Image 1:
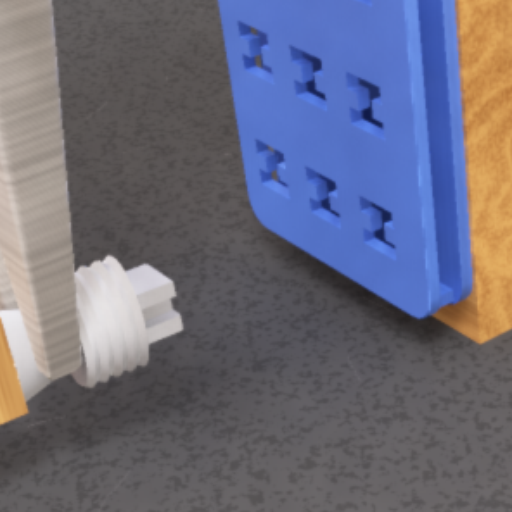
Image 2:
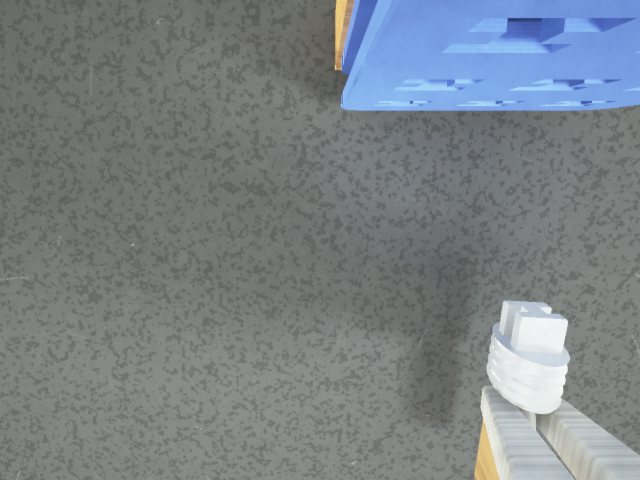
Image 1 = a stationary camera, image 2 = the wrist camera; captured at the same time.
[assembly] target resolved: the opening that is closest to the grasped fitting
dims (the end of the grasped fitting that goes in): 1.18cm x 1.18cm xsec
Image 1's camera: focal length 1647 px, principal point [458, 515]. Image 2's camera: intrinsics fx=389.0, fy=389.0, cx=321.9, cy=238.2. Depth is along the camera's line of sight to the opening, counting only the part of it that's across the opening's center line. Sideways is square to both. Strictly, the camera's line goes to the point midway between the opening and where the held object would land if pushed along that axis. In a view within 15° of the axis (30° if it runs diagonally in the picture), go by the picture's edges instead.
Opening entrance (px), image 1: [377, 228]
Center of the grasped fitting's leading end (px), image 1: [165, 296]
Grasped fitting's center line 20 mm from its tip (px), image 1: [82, 329]
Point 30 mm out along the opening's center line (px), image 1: [269, 275]
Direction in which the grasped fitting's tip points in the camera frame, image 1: [0.80, -0.41, 0.44]
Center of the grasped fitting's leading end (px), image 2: [534, 309]
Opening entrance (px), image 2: [575, 103]
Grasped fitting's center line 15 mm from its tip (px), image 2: [525, 359]
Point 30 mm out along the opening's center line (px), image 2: [558, 223]
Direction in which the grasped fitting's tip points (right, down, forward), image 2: [0.04, -0.97, -0.23]
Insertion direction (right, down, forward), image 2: [0.00, -0.97, -0.23]
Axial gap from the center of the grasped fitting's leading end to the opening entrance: 53.5 mm
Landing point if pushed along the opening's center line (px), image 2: [562, 102]
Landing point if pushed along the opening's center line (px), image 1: [364, 211]

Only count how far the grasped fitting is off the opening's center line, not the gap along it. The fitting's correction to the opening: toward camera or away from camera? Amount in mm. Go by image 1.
Toward camera, 2.7 mm.

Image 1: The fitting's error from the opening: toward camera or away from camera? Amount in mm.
Away from camera, 2.7 mm.

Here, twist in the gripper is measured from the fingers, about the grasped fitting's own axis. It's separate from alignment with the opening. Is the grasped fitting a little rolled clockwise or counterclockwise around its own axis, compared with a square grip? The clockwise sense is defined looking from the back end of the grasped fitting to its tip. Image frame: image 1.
Counterclockwise

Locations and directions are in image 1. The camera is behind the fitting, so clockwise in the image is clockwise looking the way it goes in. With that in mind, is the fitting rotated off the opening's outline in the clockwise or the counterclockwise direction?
It's rotated off in the counterclockwise direction.

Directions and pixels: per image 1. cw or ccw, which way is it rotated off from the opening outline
ccw

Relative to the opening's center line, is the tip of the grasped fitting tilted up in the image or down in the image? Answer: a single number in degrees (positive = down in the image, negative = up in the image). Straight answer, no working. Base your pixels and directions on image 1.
1

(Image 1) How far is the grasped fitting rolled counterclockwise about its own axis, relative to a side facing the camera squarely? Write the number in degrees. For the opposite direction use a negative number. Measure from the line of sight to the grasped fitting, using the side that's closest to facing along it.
-28

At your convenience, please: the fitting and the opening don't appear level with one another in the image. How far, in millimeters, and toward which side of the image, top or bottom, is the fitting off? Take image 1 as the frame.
Toward the top, 4.7 mm

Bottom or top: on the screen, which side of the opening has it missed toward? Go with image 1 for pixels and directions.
top

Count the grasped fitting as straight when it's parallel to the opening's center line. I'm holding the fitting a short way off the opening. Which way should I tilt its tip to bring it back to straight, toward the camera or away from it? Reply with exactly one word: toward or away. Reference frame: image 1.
away

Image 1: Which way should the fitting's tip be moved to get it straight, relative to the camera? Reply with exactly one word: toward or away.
away

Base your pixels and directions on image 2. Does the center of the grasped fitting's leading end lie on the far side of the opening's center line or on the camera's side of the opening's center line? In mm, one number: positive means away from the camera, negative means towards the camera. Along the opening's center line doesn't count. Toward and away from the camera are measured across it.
-4.6

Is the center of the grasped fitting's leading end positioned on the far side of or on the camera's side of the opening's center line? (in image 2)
Camera's side

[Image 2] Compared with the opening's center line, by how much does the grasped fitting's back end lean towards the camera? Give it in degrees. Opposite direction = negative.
1
